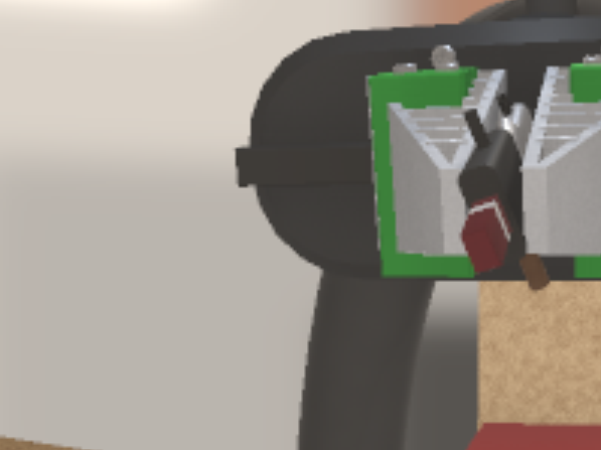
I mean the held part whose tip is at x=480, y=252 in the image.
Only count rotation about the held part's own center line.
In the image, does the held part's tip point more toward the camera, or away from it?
Toward
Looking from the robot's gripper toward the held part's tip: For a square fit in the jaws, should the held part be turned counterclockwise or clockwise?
Counterclockwise
